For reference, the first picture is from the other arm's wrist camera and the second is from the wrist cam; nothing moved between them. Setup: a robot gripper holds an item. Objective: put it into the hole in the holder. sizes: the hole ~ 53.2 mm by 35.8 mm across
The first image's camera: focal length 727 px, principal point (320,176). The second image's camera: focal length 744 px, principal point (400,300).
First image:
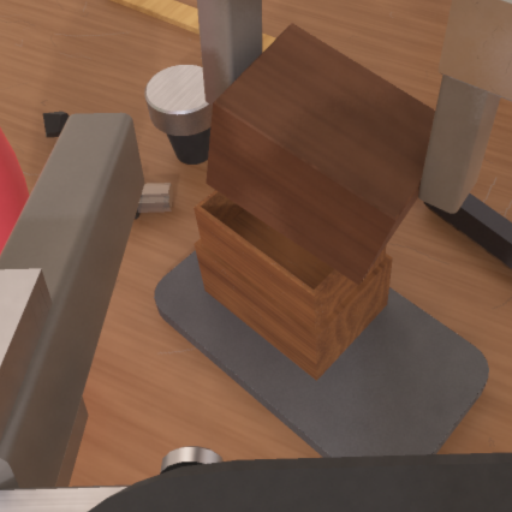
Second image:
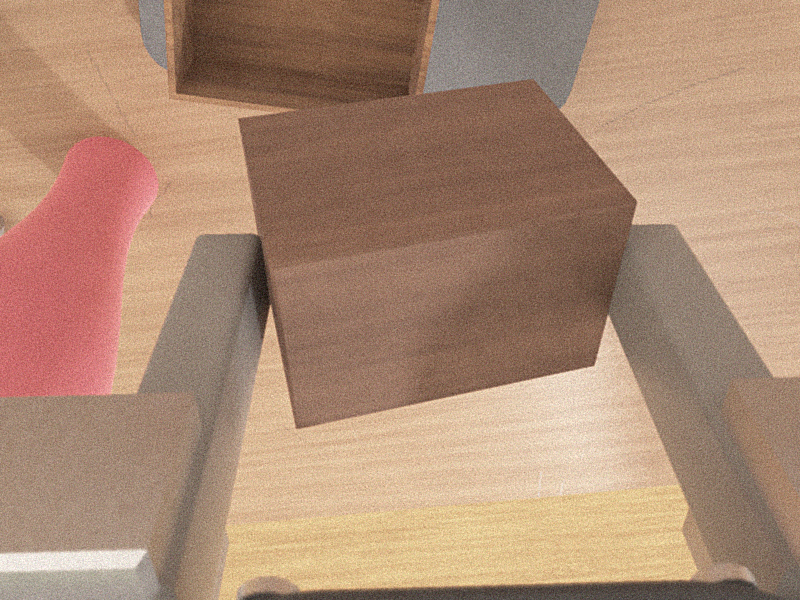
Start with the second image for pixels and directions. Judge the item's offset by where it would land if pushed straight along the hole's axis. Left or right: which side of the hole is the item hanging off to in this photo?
right

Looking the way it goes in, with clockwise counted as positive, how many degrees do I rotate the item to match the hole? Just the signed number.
+9

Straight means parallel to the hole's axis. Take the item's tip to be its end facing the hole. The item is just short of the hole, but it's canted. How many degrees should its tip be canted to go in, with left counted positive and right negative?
-15°

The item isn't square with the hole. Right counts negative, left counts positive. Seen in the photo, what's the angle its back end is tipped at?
-15°

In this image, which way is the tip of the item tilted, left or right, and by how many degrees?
Left, 15 degrees

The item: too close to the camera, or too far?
Too far

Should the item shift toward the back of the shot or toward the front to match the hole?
Toward the front
